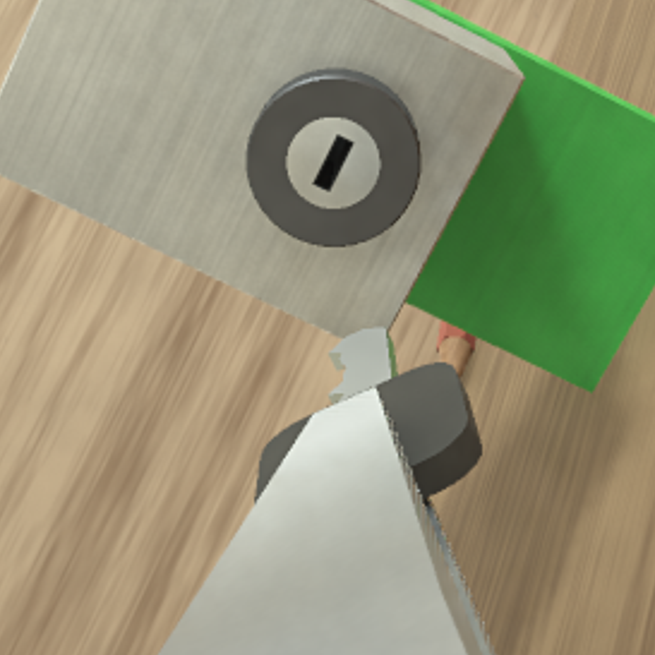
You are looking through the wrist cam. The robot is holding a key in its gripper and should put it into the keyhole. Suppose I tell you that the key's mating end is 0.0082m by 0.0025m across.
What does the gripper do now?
Swing the key's rear end 2.5 degrees left, pivoting on its tip. Turn it 38.3 degrees counterclockwise, as seen from its rear end. Shift the key 4.7 mm left and 15.0 mm up in the image. Then guide it straight in.
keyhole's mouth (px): (333, 163)
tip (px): (359, 341)
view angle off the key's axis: 19.9 degrees
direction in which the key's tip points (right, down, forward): [-0.03, -0.23, 0.97]
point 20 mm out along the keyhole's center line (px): (327, 193)
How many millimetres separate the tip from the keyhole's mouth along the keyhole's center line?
Can't tell exactly from nearly end-on: about 30 to 50 mm. A look from the side would settle it.
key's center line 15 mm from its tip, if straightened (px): (356, 386)
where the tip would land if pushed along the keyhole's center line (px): (364, 258)
